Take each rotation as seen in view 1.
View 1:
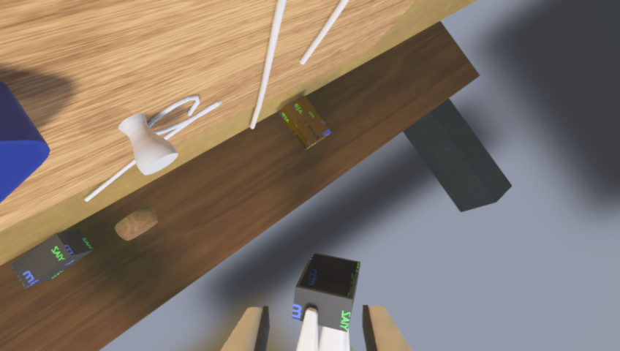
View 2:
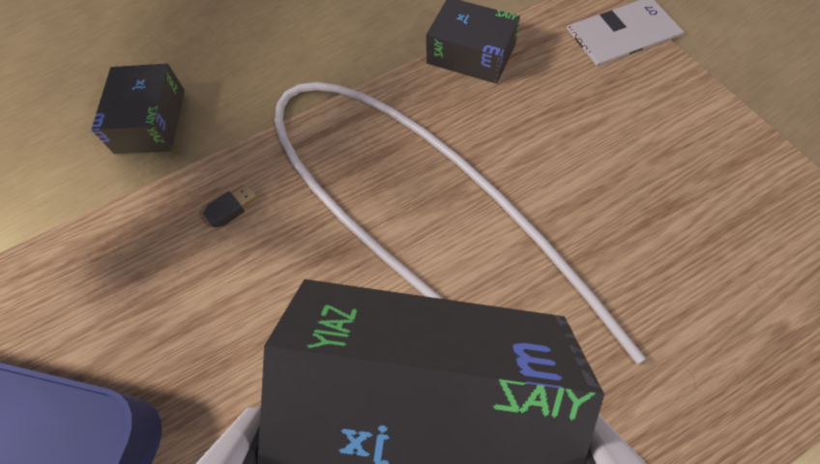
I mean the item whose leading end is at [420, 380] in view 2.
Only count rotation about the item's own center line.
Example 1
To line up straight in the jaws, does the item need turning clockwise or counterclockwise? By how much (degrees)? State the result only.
clockwise, 9.2 deg
